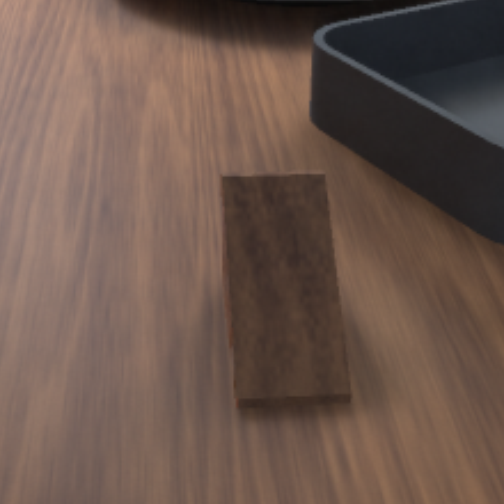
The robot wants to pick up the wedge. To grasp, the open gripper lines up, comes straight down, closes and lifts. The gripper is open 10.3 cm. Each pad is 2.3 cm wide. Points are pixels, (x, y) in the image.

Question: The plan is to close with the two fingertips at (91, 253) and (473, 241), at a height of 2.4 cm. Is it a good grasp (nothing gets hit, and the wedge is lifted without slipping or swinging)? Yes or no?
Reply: Yes
